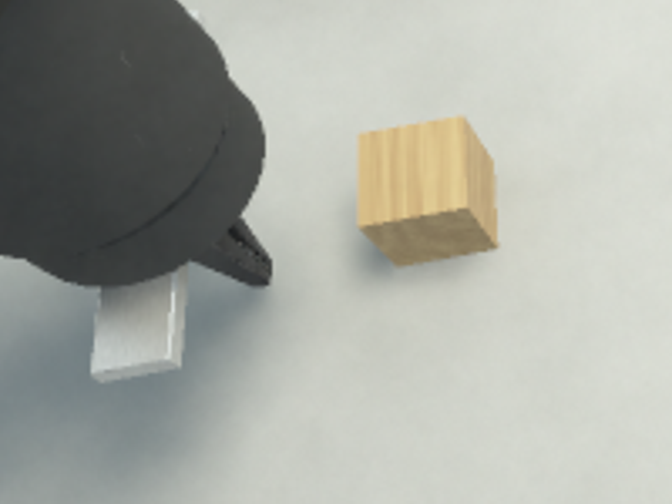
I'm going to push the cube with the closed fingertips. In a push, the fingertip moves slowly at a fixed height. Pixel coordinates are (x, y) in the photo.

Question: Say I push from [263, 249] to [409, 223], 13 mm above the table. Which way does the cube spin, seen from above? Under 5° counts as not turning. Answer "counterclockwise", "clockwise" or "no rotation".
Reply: counterclockwise
